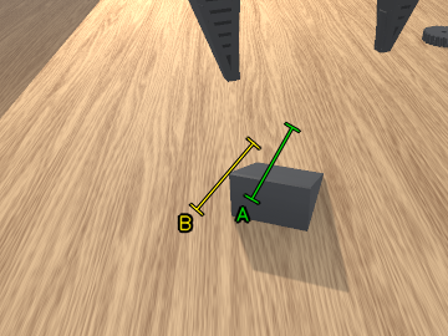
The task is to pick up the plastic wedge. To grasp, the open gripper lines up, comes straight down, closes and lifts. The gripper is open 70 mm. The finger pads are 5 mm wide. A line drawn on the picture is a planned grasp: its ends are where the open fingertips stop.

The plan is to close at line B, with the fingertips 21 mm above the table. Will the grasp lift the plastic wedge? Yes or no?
No
